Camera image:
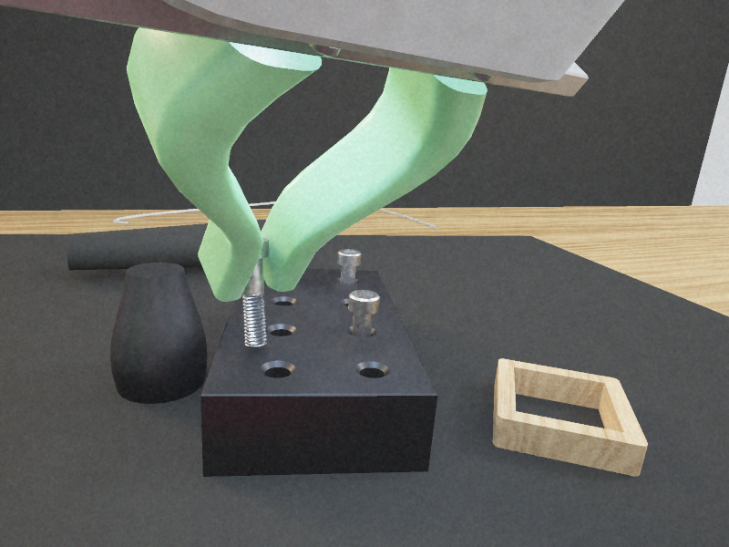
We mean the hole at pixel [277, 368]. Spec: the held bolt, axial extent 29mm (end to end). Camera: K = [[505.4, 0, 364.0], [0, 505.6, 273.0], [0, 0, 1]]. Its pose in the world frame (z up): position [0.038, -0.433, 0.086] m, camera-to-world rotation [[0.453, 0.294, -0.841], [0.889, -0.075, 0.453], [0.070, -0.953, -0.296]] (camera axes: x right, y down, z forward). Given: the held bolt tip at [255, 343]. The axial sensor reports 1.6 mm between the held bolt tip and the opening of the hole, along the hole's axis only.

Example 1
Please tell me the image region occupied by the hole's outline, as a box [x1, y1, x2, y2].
[264, 362, 290, 375]
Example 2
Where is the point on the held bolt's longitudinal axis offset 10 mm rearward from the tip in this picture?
[254, 308]
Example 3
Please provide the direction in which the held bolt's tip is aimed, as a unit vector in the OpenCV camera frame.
[0.00, 0.98, 0.21]
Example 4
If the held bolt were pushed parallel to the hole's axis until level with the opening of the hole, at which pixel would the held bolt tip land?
[255, 349]
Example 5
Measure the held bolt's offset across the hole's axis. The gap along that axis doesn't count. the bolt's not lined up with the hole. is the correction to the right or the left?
to the right
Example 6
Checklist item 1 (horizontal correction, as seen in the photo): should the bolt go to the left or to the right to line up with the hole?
Right
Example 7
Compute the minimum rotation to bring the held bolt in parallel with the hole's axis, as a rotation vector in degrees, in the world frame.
[-1, 6, 0]
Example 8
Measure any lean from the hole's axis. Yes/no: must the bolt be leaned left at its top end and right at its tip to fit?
no
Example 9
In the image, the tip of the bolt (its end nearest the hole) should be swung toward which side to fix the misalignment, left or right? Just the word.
left
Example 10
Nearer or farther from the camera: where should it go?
nearer
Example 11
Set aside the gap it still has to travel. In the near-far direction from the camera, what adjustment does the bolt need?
Move it nearer the camera.
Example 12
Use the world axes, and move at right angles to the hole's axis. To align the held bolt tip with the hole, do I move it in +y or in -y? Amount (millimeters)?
2.2 mm +y
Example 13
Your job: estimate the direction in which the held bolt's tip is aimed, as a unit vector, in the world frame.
[0.11, 0.02, -0.99]
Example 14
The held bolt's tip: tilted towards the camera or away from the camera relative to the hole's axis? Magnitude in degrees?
5.7° towards
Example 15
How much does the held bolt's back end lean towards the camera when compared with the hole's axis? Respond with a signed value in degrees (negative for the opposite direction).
-5.7
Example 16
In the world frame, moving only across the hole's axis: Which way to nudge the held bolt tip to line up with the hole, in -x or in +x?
+x
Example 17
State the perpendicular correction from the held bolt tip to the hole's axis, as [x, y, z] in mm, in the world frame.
[12.8, 2.2, 0.0]
